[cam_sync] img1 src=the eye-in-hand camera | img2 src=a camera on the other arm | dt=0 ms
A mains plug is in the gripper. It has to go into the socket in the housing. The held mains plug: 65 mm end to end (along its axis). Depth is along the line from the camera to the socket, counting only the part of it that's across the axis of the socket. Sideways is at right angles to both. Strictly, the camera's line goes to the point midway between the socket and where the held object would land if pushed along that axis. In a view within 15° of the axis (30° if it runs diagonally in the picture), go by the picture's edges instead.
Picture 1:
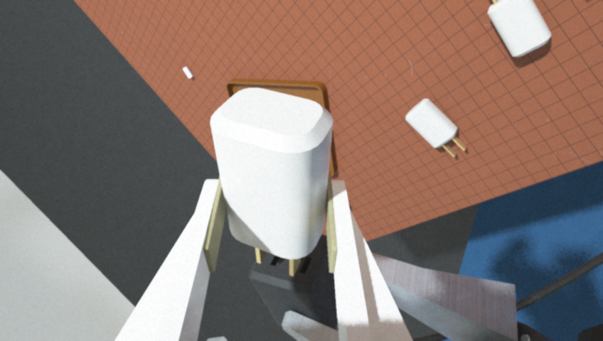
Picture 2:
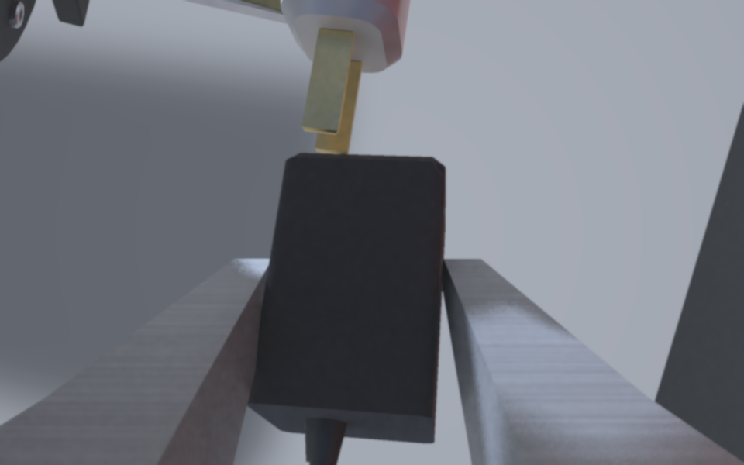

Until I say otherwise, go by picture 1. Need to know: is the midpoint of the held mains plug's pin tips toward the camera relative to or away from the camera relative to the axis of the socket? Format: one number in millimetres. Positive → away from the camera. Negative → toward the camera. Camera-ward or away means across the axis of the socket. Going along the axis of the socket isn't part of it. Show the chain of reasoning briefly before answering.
Picture 1: tip at [278, 262], socket at [290, 261]
Picture 2: tip at [325, 143], socket at [353, 180]
Let g be the gap along the axis, d the offset away from picture 1's camera, and s the offset to the right in picture 1
s ≈ -4.2 mm
In picture 1 it looks 1.4 mm out along the axis: 0.62 g + 0.79 d + 0.02 s = 1.4
In picture 2 it looks 6.2 mm out along the axis: 0.88 g - 0.29 d + 0.37 s = 6.2
Solving: g = 7.5 mm, d = -4.0 mm
So: -4.0

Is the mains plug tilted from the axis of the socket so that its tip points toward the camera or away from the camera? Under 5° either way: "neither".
away

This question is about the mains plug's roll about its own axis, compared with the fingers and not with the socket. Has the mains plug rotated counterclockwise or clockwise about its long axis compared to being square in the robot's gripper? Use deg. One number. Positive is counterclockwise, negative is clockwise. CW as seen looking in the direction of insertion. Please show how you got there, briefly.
Across its tip, its midline runs from [261, 256] to [297, 269]
Square in the fingers, that would run from [258, 262] to [298, 262]
So it's rolled about 23° clockwise
So: -23

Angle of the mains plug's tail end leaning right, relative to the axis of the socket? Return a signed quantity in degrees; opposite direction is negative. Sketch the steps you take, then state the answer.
Tip at [278, 262]
50 mm back along its center line: [273, 156]
If it were straight, that would be at [226, 157]
The difference has a component of 42.9 px right
At about 3.74 px/mm, that's 42.9 / 3.74 = 11.5 mm
Its tail end leans asin(11.5 / 50) = 13° that way, so its tip points left
So: 13
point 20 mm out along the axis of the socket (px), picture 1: [275, 228]
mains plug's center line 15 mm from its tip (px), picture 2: [338, 65]
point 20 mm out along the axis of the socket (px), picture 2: [364, 86]
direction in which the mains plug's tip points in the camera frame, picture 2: [-0.15, 0.98, -0.16]
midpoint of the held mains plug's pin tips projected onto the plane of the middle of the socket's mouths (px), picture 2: [321, 179]
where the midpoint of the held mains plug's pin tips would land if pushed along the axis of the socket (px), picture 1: [284, 274]

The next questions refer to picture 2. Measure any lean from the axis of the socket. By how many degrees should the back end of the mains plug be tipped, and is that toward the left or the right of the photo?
2°, toward the left.

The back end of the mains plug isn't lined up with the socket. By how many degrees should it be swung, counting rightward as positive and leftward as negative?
-2°
